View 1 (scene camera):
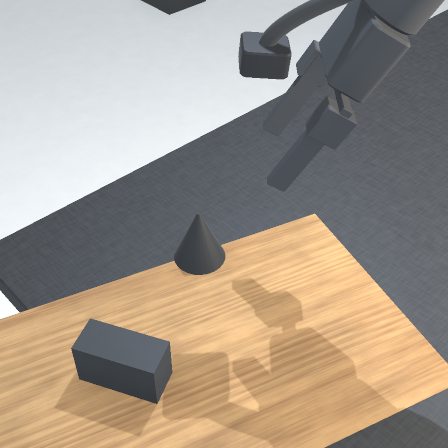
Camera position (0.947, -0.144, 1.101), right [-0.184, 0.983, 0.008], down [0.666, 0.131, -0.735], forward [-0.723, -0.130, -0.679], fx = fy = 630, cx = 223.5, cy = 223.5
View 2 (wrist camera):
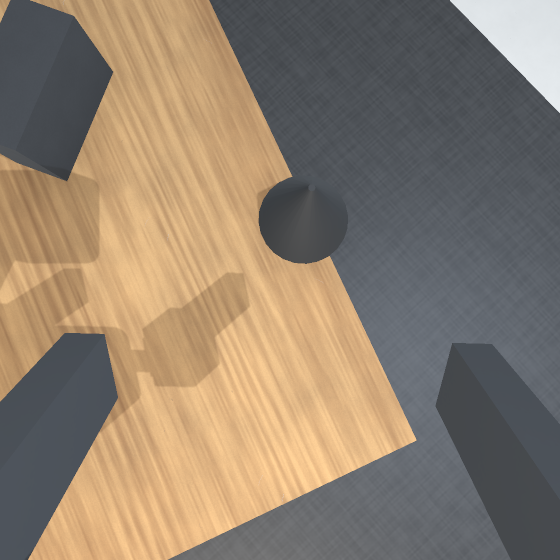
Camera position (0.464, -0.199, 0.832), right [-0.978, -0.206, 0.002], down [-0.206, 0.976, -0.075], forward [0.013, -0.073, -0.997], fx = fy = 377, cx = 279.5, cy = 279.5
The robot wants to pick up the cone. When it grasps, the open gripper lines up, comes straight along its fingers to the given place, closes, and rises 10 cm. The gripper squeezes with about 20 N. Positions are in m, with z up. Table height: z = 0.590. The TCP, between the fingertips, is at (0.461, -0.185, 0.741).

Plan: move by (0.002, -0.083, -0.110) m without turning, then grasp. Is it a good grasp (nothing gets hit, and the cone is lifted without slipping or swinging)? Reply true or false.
true

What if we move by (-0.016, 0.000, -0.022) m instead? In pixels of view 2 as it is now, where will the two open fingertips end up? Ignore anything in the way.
(198, 364) and (463, 371)

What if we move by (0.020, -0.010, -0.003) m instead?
(50, 304) and (362, 312)
